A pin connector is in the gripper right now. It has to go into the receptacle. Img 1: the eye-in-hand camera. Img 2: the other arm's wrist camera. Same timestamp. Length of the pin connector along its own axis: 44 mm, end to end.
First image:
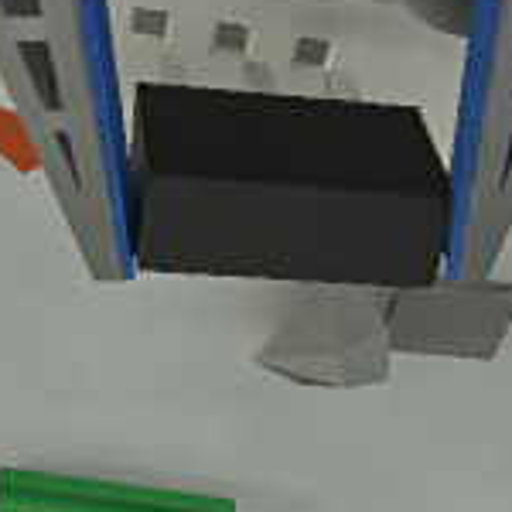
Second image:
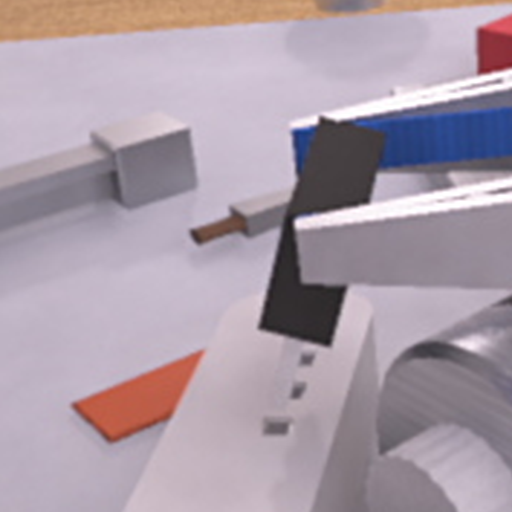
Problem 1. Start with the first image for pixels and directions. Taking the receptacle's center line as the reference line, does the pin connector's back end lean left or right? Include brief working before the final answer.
Tip at (254, 74)
30 mm back along its center line: (282, 178)
If it were straight, that would be at (251, 236)
The difference has a component of 28.4 px right
At about 7.76 px/mm, that's 28.4 / 7.76 = 3.7 mm
Its back end leans asin(3.7 / 30) = 7° that way, so its tip points left
Answer: right
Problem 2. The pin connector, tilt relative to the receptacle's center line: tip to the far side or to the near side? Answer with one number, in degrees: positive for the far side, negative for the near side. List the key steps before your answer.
If it were straight, the pin connector would be seen about 43° from end-on
It's seen about 26° from end-on
Its back end leans 43 - 26 = 17° to the near side, so its tip points to the far side
Answer: +17
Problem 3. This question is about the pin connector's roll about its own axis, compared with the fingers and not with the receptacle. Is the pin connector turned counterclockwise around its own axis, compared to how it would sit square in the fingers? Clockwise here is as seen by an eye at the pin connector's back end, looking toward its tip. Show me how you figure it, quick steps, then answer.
Across its tip, its midline runs from (157, 65) to (348, 83)
Square in the fingers, that would run from (157, 80) to (350, 68)
So it's rolled about 9° clockwise
Answer: no
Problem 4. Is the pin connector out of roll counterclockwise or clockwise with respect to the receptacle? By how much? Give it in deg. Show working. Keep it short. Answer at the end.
Across its tip, its midline runs from (157, 65) to (348, 83)
Matched to the receptacle, that would run from (158, 61) to (347, 87)
So it's rolled about 3° counterclockwise
Answer: counterclockwise, 3 degrees
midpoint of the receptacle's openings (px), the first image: (232, 40)
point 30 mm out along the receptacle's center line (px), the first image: (228, 196)
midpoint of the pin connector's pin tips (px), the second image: (288, 365)
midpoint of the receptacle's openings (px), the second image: (289, 390)
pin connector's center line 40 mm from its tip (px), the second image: (335, 187)
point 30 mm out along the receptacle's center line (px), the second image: (272, 251)
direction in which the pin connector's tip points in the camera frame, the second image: [-0.25, 0.84, 0.48]
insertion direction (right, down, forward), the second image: [0.07, 0.92, 0.40]
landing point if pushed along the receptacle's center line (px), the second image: (293, 399)
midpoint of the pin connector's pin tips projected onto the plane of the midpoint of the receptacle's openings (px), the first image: (255, 37)
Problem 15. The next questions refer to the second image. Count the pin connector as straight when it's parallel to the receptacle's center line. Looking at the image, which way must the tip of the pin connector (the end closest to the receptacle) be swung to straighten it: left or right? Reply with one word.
right
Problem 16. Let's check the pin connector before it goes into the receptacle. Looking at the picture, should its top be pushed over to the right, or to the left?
Left
